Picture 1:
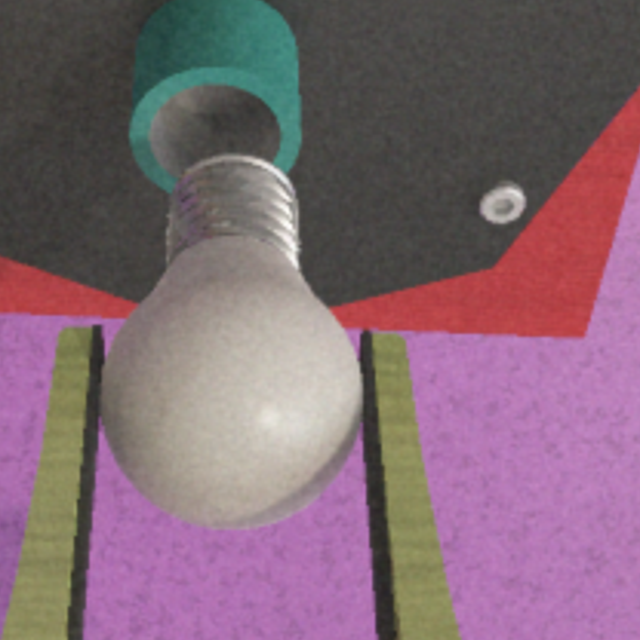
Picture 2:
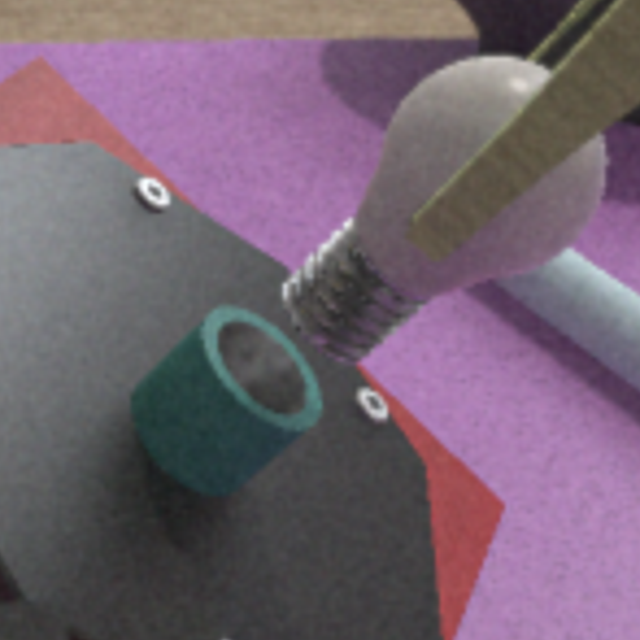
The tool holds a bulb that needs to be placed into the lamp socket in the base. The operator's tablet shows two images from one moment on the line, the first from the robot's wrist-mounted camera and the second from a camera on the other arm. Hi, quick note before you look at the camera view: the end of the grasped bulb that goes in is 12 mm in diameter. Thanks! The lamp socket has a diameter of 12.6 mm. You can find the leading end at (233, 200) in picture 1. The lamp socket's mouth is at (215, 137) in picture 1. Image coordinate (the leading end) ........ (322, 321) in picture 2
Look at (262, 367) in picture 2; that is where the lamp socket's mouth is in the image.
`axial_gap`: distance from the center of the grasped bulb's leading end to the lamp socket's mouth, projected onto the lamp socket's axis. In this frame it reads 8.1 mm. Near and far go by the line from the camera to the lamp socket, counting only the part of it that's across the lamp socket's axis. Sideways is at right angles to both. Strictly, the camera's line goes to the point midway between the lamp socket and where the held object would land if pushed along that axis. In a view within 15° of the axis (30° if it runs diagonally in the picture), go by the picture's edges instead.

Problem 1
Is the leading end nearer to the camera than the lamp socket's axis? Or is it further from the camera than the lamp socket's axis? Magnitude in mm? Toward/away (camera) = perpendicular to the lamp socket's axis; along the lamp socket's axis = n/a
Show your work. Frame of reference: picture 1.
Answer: Picture 1: leading end at (233, 200), lamp socket at (215, 137)
Picture 2: leading end at (322, 321), lamp socket at (262, 367)
Let g be the gap along the axis, d the offset away from picture 1's camera, and s the offset to the right in picture 1
s ≈ 1.8 mm
In picture 1 it looks 5.7 mm out along the axis: 0.61 g + 0.79 d - 0.01 s = 5.7
In picture 2 it looks 8.0 mm out along the axis: 0.86 g + 0.08 d + 0.51 s = 8.0
Solving: g = 8.1 mm, d = 0.9 mm
Answer: 0.9 mm further

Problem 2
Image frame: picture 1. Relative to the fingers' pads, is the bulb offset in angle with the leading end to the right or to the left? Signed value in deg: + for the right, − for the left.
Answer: 0

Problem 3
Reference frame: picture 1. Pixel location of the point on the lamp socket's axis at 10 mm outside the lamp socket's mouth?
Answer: (214, 205)

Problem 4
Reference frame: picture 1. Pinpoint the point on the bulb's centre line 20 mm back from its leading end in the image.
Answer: (231, 351)

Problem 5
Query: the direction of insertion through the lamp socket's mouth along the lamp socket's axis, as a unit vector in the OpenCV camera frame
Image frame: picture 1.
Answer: [0.00, -0.72, 0.70]

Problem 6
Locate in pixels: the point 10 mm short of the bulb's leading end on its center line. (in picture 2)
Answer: (385, 263)

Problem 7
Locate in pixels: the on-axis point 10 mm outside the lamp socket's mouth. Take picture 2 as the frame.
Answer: (323, 311)

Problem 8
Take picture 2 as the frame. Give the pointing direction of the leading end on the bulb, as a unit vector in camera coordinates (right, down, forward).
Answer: [-0.56, 0.61, 0.56]

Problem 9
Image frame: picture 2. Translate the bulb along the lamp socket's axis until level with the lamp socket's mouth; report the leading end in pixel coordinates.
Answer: (274, 366)

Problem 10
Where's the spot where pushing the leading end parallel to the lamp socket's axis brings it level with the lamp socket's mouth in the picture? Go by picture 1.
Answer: (233, 146)
